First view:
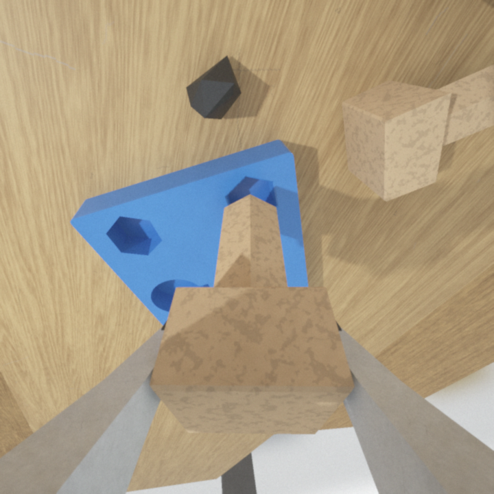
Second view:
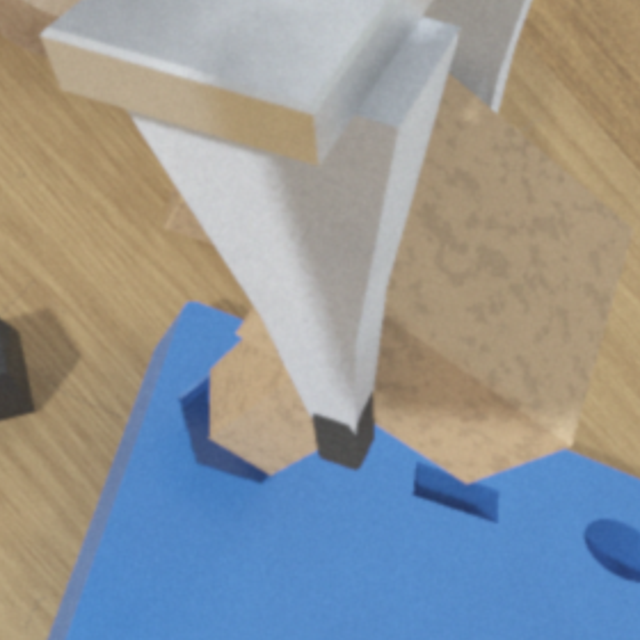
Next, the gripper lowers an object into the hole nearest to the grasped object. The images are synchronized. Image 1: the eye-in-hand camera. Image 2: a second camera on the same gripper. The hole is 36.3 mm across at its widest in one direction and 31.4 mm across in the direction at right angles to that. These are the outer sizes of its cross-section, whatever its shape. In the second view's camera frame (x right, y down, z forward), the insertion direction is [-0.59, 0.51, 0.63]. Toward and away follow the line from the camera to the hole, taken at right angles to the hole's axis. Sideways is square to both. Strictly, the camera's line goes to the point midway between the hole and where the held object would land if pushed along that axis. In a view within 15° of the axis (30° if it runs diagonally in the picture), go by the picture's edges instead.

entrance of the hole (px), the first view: [252, 201]
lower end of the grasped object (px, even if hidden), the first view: [250, 218]
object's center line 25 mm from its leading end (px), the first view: [250, 245]
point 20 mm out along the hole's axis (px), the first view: [258, 218]
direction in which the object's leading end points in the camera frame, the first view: [0.01, -0.69, 0.73]
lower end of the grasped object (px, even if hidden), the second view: [268, 407]
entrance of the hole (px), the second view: [245, 419]
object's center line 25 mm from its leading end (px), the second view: [308, 378]
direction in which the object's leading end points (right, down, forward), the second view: [-0.58, 0.37, 0.73]
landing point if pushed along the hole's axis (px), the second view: [241, 435]
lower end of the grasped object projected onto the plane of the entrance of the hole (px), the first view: [245, 203]
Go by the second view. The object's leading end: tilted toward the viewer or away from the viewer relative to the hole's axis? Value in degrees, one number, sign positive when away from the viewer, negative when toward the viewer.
9
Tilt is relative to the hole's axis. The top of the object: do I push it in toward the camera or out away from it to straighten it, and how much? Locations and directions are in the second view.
Out away from the camera, 9 degrees
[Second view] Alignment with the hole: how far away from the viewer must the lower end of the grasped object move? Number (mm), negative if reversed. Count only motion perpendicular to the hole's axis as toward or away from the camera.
4.4
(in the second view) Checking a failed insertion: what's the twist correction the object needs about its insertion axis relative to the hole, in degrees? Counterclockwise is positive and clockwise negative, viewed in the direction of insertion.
13°
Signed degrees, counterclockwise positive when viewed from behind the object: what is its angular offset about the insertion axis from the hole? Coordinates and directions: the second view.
-13
